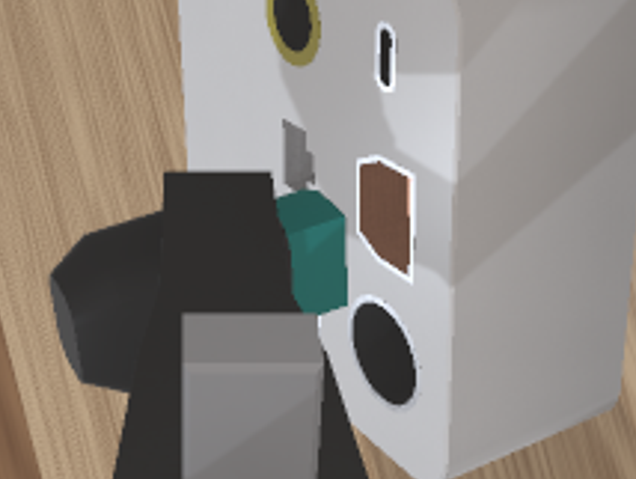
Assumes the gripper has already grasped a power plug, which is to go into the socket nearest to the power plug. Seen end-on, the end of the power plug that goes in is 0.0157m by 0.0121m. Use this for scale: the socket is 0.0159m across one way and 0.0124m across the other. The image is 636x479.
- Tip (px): [326, 239]
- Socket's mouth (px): [384, 212]
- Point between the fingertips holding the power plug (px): [216, 270]
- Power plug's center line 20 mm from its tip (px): [201, 282]
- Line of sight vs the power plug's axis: 68°
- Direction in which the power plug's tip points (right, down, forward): [0.91, -0.27, 0.31]
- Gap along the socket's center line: 10.3 mm
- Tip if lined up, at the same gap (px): [326, 230]
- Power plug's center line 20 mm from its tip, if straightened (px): [206, 276]
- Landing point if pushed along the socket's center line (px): [383, 221]
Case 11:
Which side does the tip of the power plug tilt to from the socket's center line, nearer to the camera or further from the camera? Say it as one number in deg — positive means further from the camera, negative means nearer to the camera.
-7
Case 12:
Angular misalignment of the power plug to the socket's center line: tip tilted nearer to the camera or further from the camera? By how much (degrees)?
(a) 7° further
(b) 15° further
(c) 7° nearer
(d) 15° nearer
c
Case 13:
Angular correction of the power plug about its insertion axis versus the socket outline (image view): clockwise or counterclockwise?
counterclockwise
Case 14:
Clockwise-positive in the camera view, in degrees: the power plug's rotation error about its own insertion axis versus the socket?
6°
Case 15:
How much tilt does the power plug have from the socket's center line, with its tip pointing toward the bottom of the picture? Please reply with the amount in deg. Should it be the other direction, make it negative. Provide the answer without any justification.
-1
